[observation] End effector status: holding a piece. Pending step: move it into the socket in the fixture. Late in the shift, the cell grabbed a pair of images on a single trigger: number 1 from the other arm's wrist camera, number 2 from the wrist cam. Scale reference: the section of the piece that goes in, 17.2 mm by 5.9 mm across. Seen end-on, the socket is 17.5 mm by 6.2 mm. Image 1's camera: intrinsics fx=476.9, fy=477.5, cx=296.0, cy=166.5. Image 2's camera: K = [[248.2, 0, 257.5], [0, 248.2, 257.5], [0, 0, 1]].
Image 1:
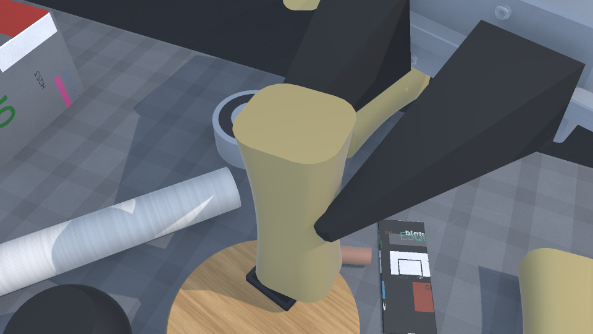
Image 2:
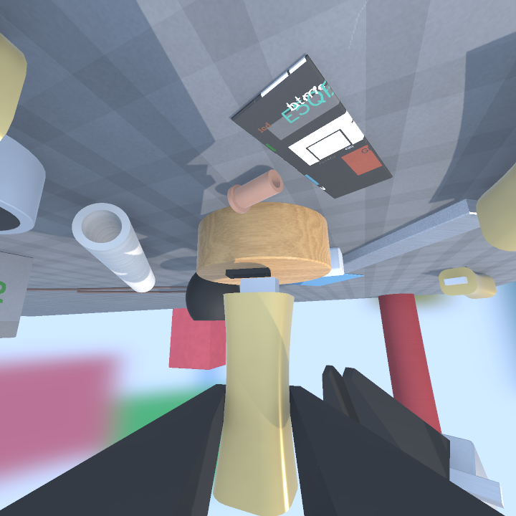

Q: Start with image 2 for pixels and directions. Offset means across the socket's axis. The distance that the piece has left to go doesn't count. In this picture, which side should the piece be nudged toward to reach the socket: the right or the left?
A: It should be nudged toward the left.
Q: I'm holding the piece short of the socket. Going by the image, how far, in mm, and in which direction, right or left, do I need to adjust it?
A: 5 mm, left
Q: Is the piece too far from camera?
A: No
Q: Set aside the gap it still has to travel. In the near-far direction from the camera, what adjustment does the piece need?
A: Move it farther from the camera.
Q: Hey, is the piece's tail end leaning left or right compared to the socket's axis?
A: left
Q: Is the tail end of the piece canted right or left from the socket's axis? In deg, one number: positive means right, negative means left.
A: -2
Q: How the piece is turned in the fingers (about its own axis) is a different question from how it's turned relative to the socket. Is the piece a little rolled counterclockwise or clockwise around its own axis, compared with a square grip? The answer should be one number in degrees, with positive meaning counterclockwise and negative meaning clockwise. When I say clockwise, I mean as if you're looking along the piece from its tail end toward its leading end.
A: 21
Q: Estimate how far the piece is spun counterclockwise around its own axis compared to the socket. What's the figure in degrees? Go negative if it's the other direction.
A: 13
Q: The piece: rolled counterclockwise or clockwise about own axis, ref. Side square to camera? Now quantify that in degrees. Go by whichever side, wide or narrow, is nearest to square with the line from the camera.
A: counterclockwise, 21°
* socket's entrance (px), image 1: (274, 282)
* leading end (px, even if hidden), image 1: (299, 274)
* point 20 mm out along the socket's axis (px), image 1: (272, 256)
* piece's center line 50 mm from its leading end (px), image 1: (297, 194)
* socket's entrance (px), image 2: (248, 276)
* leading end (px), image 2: (259, 278)
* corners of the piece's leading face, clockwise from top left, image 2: (241, 278), (274, 277), (278, 279), (246, 280)
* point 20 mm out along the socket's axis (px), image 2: (249, 316)
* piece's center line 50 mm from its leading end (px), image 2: (257, 397)
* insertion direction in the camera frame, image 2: [-0.02, -0.96, 0.26]
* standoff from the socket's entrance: 3 mm
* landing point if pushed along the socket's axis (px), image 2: (259, 272)
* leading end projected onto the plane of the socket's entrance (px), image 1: (299, 278)
